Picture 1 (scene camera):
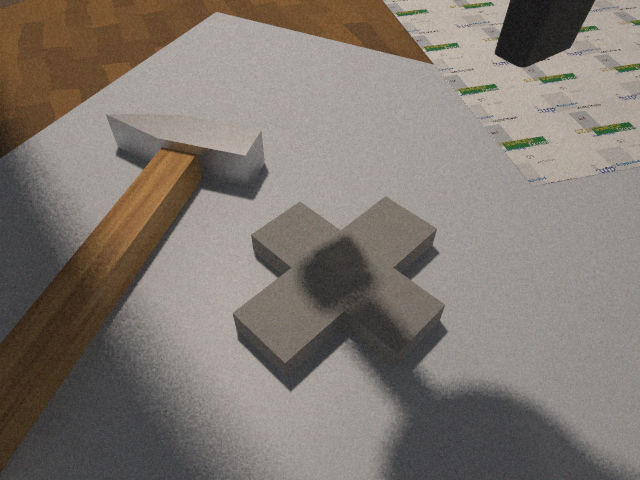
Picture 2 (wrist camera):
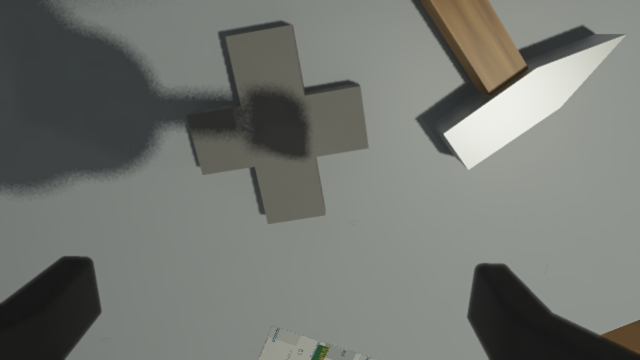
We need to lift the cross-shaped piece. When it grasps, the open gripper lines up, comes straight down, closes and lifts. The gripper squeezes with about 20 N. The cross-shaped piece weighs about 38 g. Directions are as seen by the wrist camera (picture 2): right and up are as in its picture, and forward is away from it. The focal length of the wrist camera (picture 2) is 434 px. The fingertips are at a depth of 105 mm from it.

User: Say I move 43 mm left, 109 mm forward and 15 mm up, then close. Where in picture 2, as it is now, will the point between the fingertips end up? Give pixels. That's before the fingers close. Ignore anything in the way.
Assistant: (215, 203)

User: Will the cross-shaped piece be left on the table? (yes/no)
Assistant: yes

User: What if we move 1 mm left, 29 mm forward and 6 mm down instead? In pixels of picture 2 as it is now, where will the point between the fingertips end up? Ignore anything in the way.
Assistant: (290, 284)

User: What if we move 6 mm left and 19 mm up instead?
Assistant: (259, 211)

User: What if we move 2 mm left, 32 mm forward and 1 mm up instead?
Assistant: (286, 261)

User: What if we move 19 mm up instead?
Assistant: (284, 212)

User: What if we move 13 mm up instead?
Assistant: (284, 237)
